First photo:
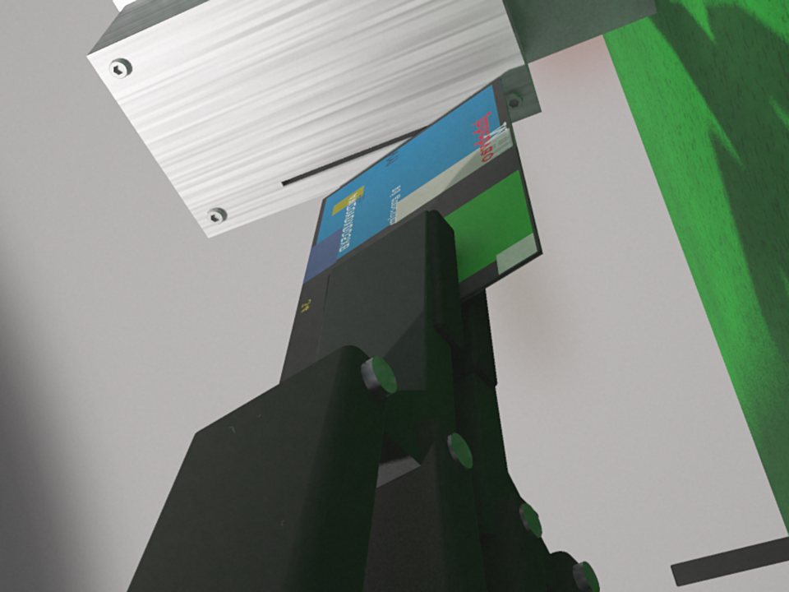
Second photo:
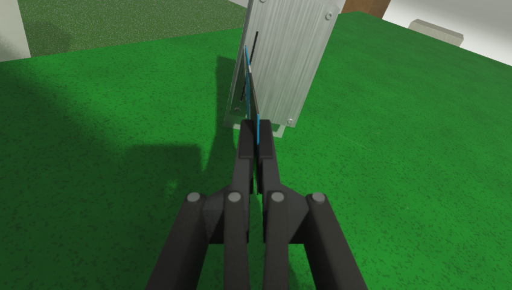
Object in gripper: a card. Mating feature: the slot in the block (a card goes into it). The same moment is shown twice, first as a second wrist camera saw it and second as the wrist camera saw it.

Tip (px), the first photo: (408,141)
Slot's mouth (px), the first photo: (378,147)
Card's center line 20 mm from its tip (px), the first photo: (407,174)
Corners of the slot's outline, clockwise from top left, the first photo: (285,181), (475,107), (477,112), (287,185)
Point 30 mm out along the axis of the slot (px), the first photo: (375,209)
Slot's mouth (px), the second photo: (248,69)
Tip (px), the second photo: (246,81)
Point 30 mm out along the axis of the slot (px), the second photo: (247,87)
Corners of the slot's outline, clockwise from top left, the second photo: (256,32), (258,33), (242,100), (240,100)
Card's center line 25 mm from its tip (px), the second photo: (248,98)
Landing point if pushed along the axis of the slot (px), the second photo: (246,79)
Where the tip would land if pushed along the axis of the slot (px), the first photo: (408,134)

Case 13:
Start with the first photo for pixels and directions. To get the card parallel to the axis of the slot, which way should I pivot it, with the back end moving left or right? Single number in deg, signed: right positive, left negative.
1

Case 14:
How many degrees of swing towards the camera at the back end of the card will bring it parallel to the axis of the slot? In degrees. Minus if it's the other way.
-6

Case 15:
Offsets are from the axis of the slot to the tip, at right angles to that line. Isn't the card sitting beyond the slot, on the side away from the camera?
No

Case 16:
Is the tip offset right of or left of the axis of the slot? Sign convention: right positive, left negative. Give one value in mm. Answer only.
7.4

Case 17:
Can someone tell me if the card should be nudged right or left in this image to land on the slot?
It should be nudged left.

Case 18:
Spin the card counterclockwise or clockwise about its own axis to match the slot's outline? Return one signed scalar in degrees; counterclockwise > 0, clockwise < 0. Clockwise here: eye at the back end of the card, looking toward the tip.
-14

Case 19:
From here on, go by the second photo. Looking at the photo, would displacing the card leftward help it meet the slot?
No

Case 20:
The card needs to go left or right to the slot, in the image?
Right
